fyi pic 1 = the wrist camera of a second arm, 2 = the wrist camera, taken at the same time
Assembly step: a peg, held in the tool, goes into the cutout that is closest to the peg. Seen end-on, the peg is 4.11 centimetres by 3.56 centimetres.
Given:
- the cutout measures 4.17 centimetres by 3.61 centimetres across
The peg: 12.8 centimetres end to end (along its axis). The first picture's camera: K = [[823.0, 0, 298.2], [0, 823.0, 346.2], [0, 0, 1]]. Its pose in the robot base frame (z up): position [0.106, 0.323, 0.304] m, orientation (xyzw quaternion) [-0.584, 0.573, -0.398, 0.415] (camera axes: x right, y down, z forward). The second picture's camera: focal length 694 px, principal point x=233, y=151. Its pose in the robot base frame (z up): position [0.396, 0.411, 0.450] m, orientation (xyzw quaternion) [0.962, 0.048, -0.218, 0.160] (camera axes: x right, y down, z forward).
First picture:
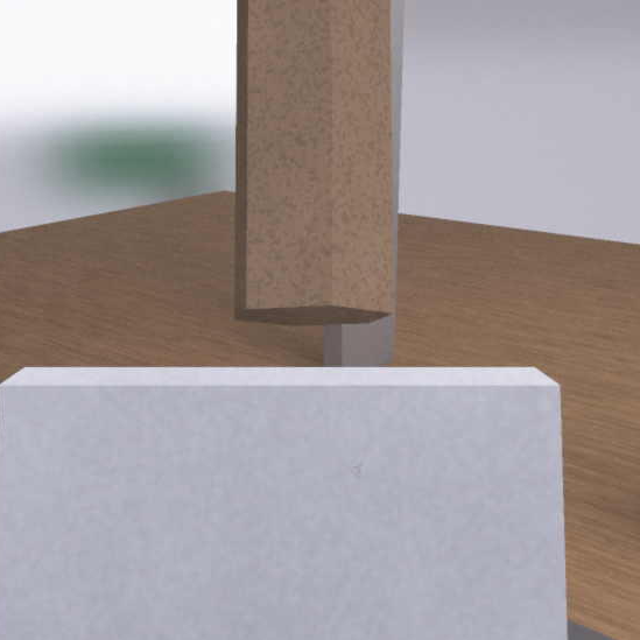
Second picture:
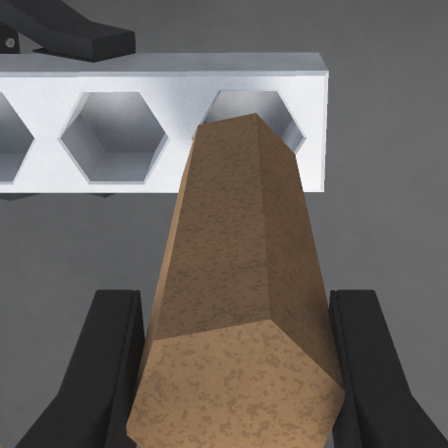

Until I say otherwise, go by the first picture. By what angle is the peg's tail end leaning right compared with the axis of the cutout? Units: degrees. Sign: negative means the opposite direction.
0
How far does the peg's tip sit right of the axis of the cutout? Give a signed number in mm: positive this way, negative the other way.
4
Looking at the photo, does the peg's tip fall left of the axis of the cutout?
no
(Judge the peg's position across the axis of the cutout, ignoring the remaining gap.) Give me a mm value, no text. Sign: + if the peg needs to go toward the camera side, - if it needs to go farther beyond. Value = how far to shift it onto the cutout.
-4
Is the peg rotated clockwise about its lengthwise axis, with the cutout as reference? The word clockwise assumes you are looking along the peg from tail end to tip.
no
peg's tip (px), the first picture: x=311, y=316
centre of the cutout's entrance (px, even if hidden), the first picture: x=297, y=402
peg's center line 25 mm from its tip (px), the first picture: x=311, y=217
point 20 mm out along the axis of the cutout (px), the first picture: x=297, y=322
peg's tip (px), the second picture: x=238, y=166
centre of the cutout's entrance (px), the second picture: x=249, y=138
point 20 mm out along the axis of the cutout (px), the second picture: x=249, y=155
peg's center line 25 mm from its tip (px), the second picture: x=237, y=193
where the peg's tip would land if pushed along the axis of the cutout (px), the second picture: x=238, y=146
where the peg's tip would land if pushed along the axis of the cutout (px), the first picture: x=311, y=402
